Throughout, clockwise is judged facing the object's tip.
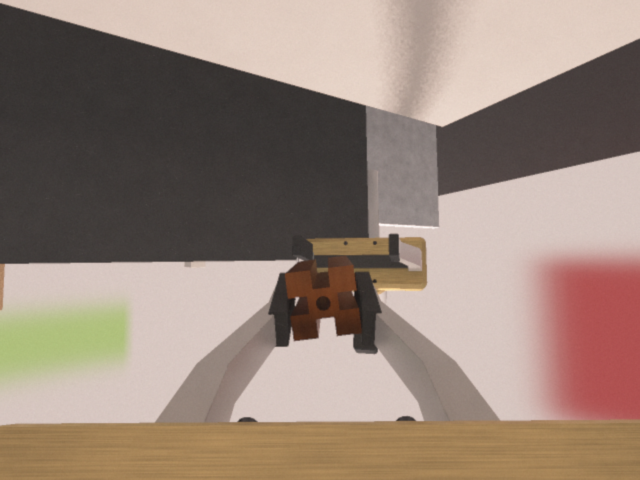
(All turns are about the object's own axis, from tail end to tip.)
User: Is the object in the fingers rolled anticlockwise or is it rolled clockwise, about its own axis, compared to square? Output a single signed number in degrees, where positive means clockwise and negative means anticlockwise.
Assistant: 7
